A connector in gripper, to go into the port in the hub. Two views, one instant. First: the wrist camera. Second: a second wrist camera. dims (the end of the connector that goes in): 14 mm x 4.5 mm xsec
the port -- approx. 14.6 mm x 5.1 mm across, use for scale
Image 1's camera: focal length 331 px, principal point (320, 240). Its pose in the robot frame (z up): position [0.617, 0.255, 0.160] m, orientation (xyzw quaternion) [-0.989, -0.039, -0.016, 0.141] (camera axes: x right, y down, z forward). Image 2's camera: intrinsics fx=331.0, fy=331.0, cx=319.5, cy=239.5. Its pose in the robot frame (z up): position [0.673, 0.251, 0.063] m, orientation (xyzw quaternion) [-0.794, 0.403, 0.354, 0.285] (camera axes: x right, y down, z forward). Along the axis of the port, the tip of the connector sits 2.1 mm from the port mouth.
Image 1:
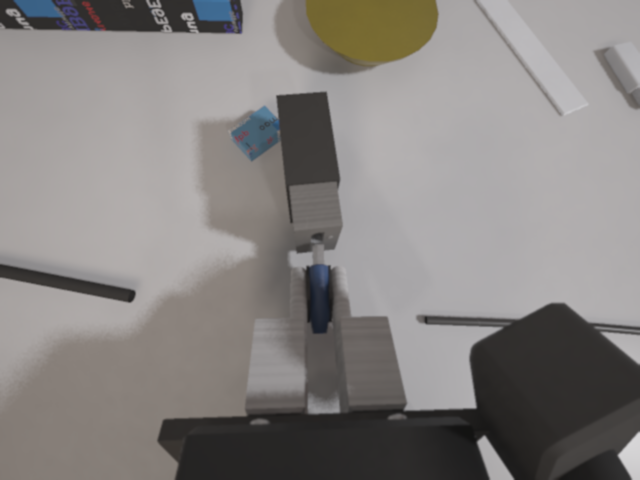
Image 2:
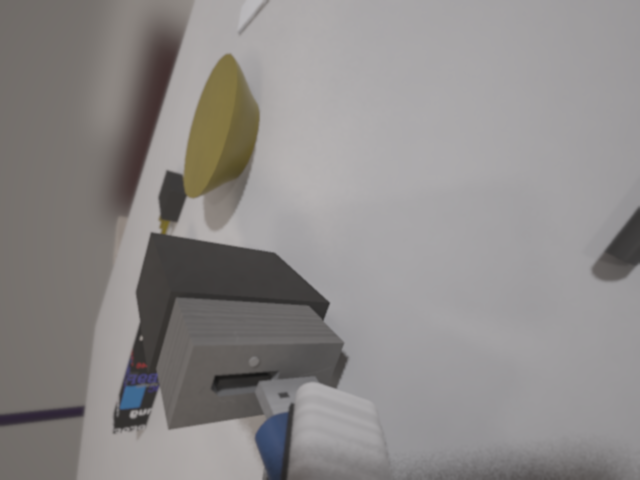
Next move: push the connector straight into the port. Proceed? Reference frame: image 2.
No. Swing the connector's rear end 4° right and 5° closer to the camera, pivoting on its tip. Move the connector 6.4 mm left and 5.1 mm closer to the camera. Then slide it straight in.
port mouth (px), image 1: (317, 238)
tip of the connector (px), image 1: (317, 248)
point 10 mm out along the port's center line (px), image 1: (320, 261)
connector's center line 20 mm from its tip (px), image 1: (318, 294)
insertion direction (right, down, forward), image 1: [-0.12, -0.95, 0.27]
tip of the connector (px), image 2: (284, 385)
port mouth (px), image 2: (246, 383)
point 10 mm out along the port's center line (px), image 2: (264, 420)
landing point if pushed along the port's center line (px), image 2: (280, 379)
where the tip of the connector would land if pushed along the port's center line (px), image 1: (317, 243)
